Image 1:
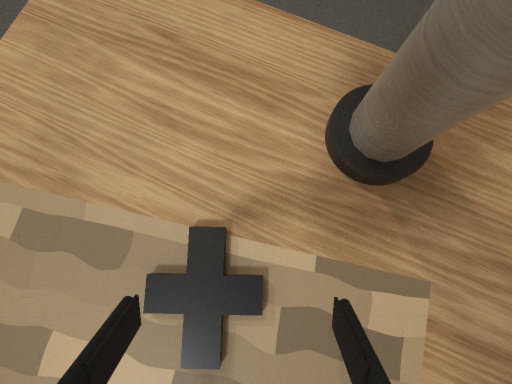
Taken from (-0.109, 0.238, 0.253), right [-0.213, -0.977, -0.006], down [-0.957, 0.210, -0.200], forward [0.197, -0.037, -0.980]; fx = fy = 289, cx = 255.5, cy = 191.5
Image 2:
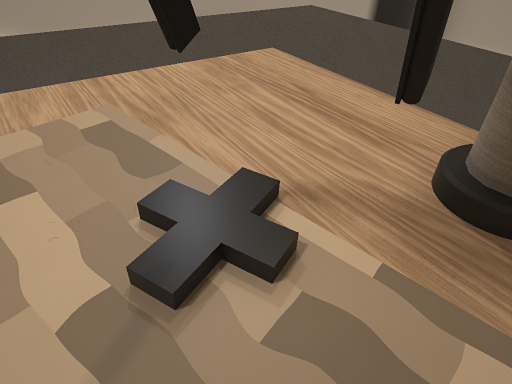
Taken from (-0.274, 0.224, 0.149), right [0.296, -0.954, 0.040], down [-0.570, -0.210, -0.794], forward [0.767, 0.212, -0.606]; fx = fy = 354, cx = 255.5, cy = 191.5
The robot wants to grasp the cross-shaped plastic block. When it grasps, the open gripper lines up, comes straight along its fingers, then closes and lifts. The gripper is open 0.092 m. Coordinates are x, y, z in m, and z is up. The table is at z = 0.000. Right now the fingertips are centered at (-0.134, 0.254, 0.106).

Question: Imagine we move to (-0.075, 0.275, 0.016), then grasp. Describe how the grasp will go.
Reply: It slips out as the fingers close.

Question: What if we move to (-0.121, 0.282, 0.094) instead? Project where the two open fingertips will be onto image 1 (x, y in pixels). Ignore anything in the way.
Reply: (94, 292) and (269, 294)

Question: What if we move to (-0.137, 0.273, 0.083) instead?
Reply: (123, 314) and (290, 316)
